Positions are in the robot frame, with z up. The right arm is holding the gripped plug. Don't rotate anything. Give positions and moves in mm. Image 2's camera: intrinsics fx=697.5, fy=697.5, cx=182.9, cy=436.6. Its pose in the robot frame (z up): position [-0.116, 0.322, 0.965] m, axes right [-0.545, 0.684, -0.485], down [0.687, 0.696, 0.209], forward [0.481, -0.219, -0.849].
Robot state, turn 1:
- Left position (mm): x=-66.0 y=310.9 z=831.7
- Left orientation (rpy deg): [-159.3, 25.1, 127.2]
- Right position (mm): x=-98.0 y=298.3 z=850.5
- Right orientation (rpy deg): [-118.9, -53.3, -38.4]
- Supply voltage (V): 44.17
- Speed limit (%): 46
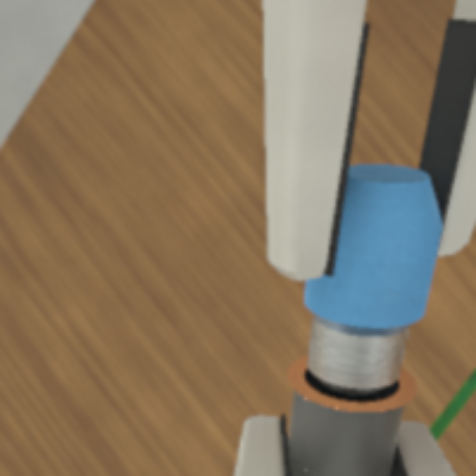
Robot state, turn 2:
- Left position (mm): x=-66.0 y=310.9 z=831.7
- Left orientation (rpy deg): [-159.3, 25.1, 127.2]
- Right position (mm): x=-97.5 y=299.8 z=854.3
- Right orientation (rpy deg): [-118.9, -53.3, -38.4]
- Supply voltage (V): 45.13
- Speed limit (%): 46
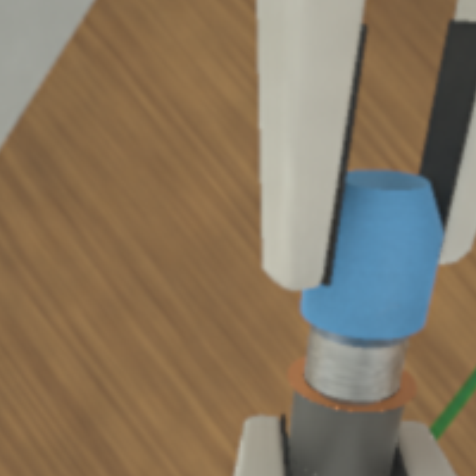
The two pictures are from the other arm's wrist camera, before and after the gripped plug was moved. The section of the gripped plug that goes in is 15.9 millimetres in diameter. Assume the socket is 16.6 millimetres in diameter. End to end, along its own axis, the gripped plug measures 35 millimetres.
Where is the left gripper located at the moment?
x=-66.0 y=310.9 z=831.7
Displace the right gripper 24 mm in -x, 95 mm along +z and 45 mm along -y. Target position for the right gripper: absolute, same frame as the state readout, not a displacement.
x=-121.5 y=254.8 z=949.3
